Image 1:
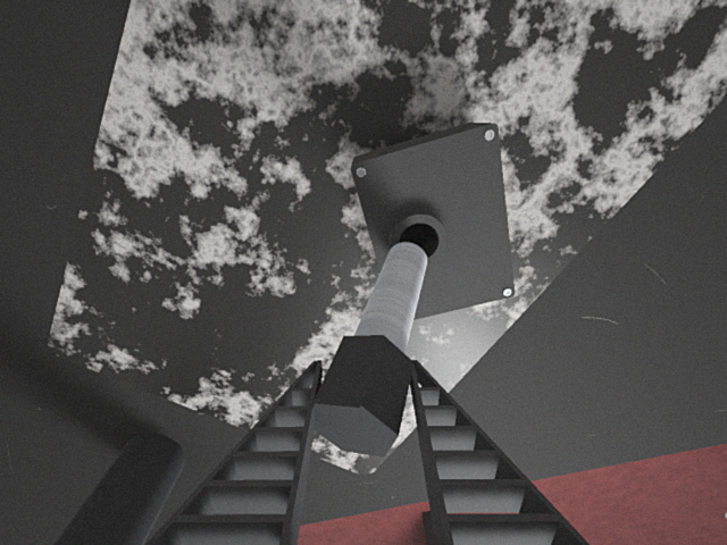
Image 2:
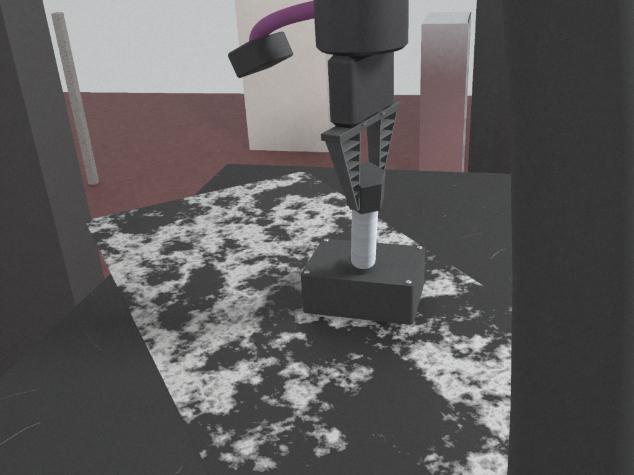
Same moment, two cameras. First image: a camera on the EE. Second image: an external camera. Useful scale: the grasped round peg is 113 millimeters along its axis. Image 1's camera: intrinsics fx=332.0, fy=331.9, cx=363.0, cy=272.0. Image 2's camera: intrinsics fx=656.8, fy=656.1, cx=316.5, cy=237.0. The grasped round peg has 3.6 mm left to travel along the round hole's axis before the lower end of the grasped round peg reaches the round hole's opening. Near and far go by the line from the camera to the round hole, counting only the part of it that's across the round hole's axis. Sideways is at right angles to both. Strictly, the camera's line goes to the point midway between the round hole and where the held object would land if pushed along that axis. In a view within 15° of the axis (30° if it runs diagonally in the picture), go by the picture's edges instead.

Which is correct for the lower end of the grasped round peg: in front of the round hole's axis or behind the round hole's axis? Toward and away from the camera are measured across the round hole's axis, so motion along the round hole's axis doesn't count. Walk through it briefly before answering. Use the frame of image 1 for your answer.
Image 1: tip at (407, 257), round hole at (418, 242)
Image 2: tip at (363, 261), round hole at (358, 259)
Let g be the gap along the axis, d the offset away from image 1's camera, and s the offset to the right in image 1
s ≈ -9.5 mm
In image 1 it looks 5.8 mm out along the axis: 0.37 g + 0.93 d + 0.06 s = 5.8
In image 2 it looks -1.6 mm out along the axis: 0.88 g - 0.05 d + 0.47 s = -1.6
Solving: g = 3.6 mm, d = 5.4 mm
Answer: Behind

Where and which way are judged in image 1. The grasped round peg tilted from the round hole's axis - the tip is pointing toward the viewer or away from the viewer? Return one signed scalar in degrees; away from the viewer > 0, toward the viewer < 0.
-5

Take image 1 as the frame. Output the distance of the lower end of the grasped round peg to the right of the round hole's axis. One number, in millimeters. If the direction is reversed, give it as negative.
-9.5

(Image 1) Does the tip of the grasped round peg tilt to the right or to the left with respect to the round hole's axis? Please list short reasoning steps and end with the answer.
Tip at (407, 257)
50 mm back along its center line: (389, 312)
If it were straight, that would be at (420, 297)
The difference has a component of 34.6 px to the left
At about 2.06 px/mm, that's 34.6 / 2.06 = 16.8 mm
Its rear end leans asin(16.8 / 50) = 20° that way, so its tip points to the right
Answer: Right
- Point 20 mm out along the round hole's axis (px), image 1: (424, 254)
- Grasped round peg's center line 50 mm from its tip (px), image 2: (364, 225)
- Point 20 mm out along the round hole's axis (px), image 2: (358, 242)
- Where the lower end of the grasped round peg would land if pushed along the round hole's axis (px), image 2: (363, 264)
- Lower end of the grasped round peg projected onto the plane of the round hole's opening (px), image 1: (407, 255)
